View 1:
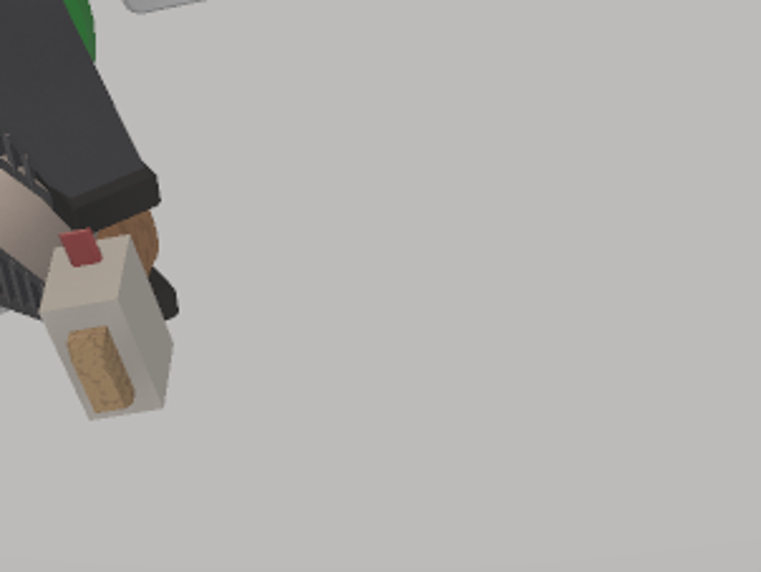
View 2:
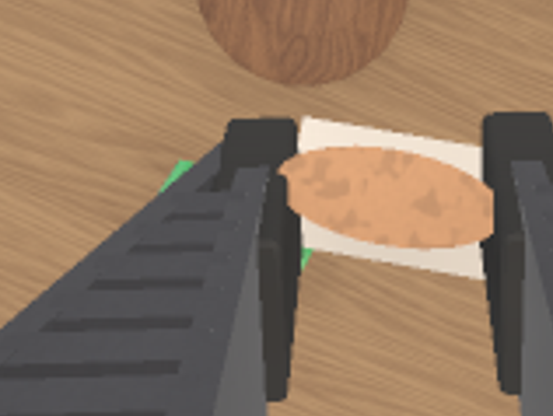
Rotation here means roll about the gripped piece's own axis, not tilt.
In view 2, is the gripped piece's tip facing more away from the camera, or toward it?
Away
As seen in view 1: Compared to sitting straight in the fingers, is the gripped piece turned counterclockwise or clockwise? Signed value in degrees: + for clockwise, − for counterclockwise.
-11
